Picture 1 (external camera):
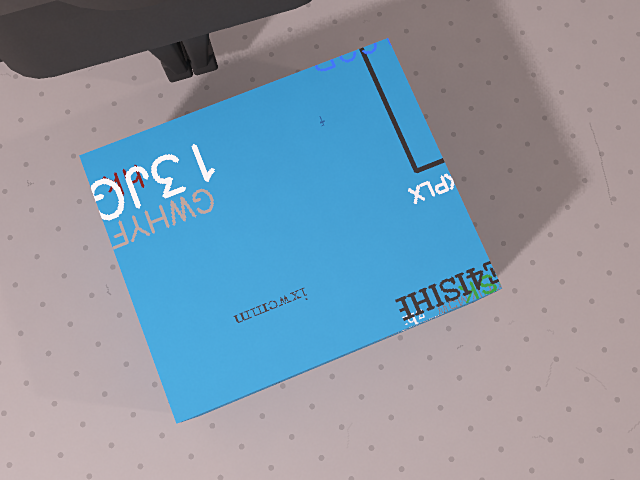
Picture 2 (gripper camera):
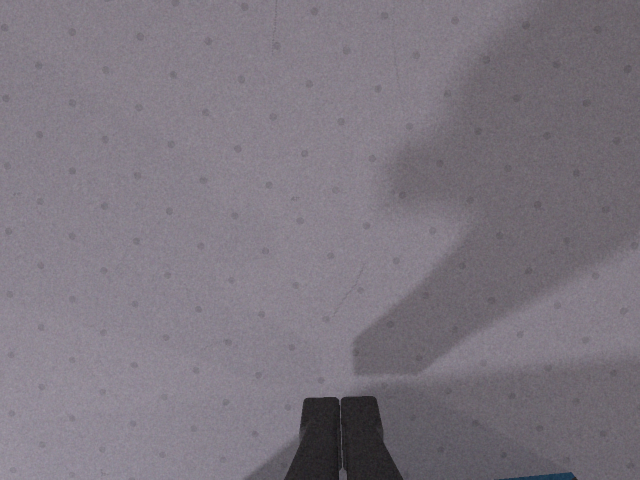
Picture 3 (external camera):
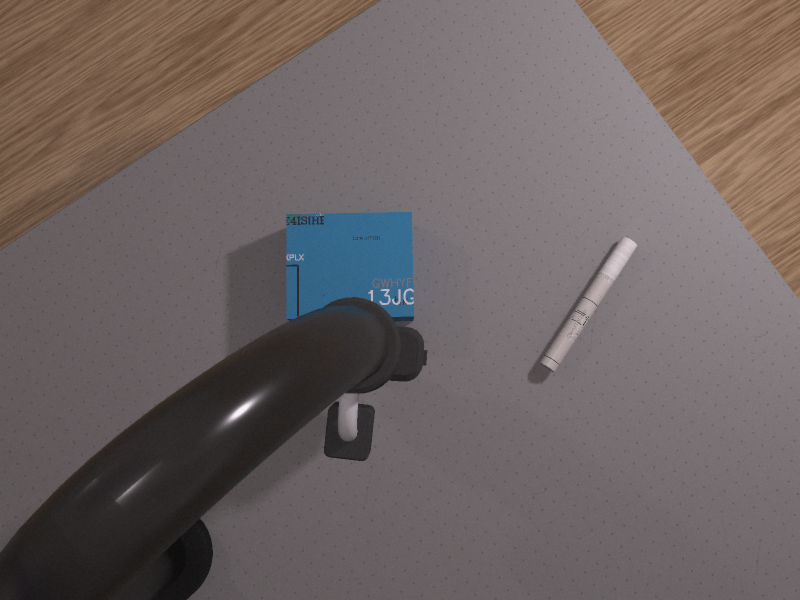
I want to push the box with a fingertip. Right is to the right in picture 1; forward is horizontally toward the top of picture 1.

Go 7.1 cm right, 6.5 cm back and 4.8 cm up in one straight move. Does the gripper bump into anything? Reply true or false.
true
